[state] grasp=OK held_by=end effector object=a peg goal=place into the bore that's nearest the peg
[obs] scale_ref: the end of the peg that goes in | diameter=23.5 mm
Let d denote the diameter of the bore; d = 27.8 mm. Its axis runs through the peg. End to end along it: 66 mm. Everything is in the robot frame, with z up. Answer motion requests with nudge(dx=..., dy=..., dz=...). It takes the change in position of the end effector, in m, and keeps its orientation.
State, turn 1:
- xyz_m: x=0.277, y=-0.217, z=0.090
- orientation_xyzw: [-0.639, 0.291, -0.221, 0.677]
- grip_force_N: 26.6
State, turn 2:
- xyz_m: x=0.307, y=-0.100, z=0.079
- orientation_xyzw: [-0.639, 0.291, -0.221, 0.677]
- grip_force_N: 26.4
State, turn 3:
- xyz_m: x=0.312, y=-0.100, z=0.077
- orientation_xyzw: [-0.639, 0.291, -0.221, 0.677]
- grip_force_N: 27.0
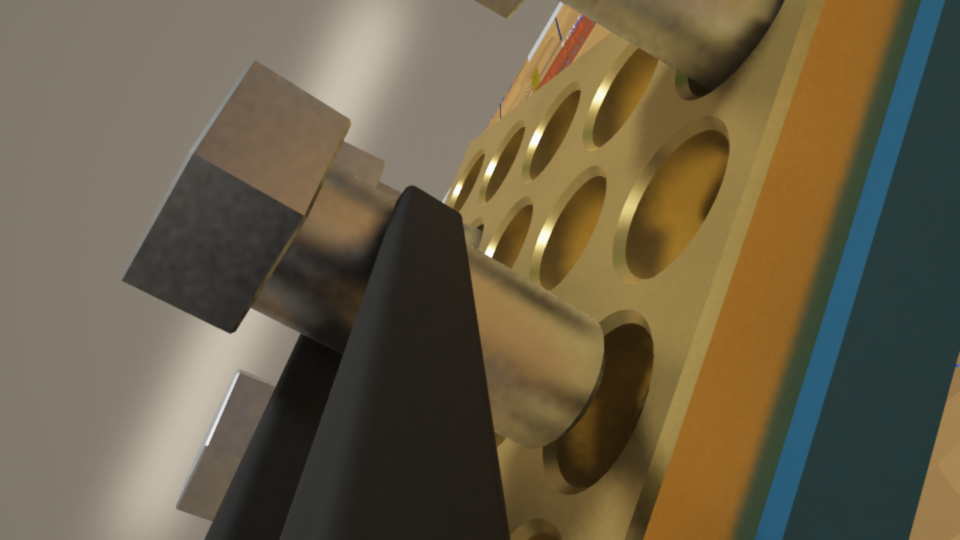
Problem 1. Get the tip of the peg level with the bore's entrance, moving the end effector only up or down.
nudge(dx=0.000, dy=0.000, dz=-0.004)

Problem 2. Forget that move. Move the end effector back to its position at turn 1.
nudge(dx=-0.035, dy=-0.117, dz=0.013)
